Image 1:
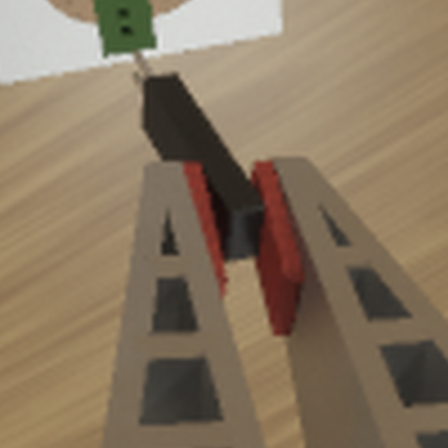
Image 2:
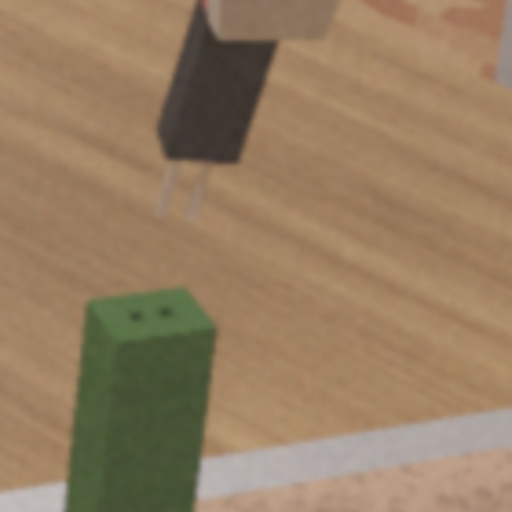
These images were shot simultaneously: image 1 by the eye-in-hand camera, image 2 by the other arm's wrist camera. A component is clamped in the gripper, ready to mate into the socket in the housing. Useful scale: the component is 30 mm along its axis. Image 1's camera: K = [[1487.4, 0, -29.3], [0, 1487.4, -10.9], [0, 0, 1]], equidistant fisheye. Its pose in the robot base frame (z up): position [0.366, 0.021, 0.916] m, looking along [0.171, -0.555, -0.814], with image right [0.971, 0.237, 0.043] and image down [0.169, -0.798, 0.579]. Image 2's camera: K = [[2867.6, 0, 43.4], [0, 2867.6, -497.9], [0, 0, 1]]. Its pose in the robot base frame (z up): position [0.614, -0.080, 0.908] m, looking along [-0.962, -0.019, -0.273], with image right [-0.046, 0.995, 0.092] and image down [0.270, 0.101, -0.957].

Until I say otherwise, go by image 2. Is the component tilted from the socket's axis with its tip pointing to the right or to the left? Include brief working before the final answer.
Tip at [174, 215]
10 mm back along its center line: [206, 117]
If it were straight, that would be at [188, 101]
The difference has a component of 20.1 px to the right
At about 12.89 px/mm, that's 20.1 / 12.89 = 1.6 mm
Its back end leans asin(1.6 / 10) = 9° that way, so its tip points to the left
Answer: left
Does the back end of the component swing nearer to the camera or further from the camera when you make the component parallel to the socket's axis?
further
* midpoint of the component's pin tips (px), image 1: [135, 64]
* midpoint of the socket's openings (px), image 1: [125, 22]
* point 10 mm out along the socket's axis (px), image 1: [137, 78]
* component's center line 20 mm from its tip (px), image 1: [205, 172]
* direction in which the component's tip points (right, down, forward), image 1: [-0.25, -0.48, 0.84]
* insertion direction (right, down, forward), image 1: [-0.04, -0.58, 0.81]
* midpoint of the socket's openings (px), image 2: [151, 313]
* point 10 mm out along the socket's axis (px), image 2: [164, 201]
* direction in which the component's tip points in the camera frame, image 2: [-0.23, 0.87, 0.44]
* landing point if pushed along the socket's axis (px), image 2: [163, 312]
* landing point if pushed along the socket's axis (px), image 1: [125, 15]
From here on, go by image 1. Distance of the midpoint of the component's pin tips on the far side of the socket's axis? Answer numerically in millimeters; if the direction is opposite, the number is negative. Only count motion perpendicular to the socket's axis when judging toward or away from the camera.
-0.9
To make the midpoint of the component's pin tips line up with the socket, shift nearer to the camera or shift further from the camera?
further
